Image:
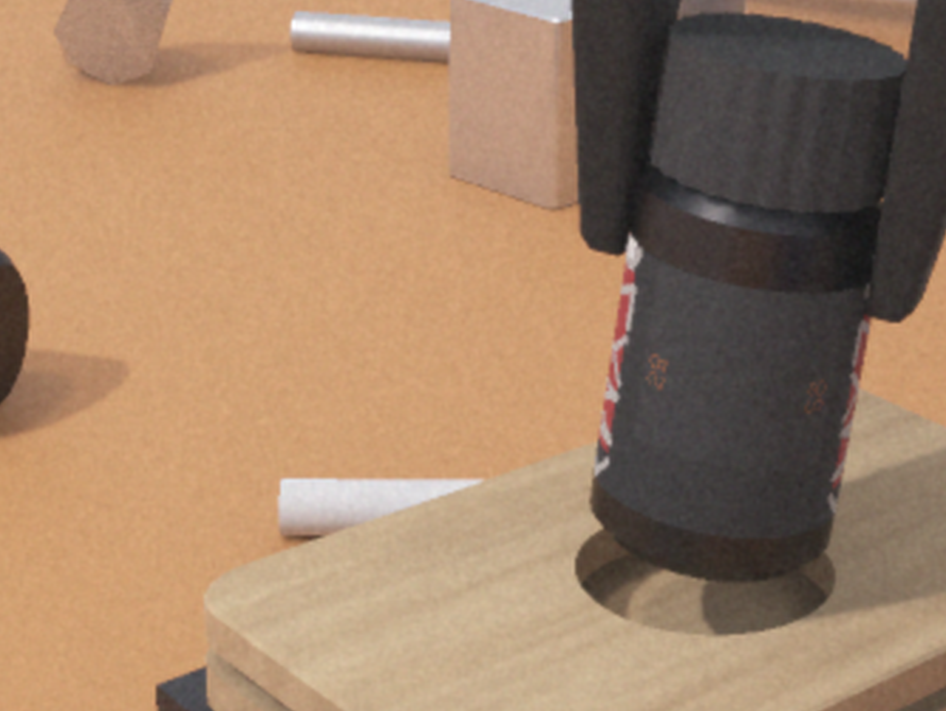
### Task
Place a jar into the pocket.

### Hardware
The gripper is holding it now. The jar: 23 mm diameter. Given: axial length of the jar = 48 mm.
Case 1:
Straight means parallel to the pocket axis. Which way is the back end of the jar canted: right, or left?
It's canted right.
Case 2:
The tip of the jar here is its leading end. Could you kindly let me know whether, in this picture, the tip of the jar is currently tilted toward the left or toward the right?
The tip is tilted toward the left.
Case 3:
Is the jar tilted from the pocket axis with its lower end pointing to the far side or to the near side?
near side
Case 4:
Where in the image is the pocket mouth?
[704, 568]
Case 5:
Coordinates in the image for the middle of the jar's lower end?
[706, 535]
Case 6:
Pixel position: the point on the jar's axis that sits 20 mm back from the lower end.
[739, 339]
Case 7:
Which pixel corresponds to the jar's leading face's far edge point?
[707, 494]
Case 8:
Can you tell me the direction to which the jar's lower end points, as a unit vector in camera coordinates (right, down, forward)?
[-0.14, 0.95, 0.27]
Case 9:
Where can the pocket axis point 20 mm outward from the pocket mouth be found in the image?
[713, 376]
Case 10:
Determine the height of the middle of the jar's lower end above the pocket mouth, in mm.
3.9 mm
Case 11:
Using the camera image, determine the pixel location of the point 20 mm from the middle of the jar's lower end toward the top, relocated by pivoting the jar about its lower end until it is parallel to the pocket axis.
[715, 340]
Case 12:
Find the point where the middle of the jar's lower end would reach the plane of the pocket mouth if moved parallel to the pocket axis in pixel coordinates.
[704, 572]
